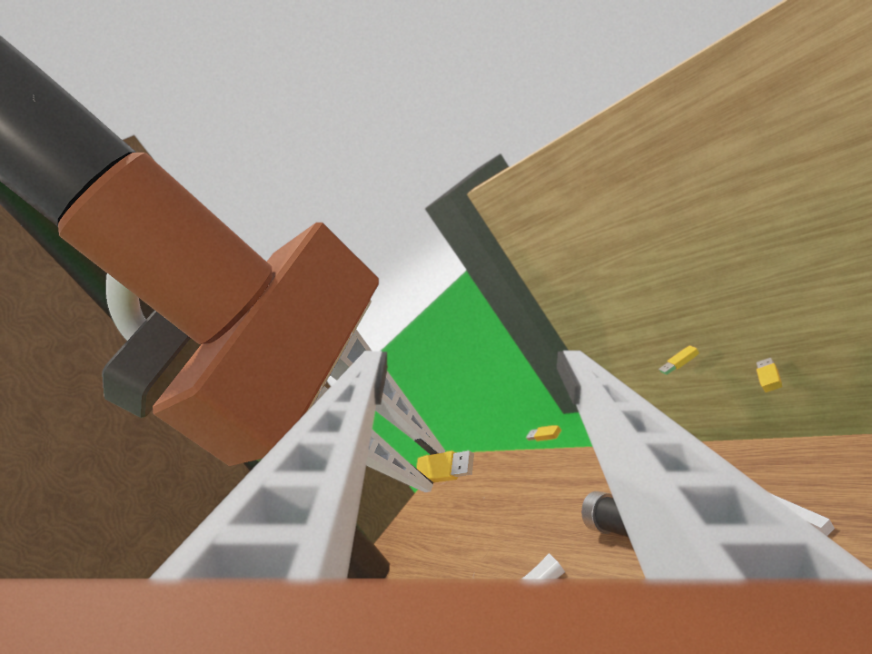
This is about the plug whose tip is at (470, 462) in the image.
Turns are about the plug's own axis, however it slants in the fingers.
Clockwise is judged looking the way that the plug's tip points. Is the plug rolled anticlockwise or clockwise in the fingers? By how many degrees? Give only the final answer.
15° clockwise
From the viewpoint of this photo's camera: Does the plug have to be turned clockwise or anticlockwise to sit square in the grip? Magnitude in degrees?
15° clockwise
